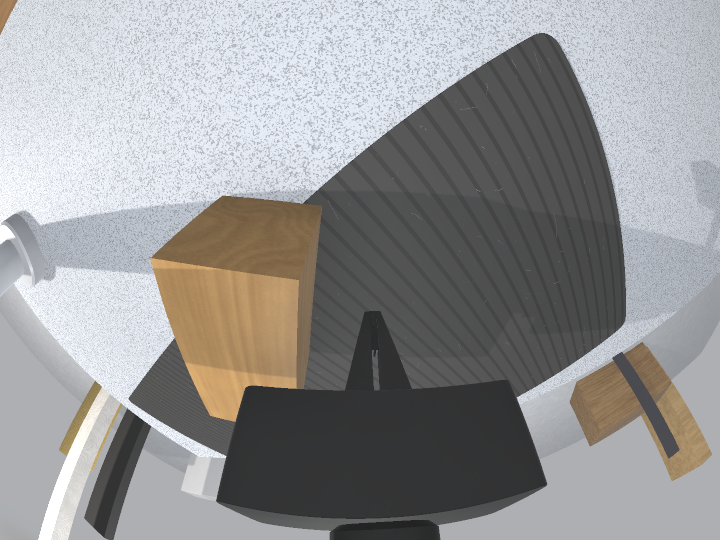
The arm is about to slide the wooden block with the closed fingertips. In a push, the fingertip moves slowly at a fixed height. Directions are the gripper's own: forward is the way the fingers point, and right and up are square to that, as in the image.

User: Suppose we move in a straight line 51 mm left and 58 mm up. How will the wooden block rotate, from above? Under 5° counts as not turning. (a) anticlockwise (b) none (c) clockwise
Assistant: a
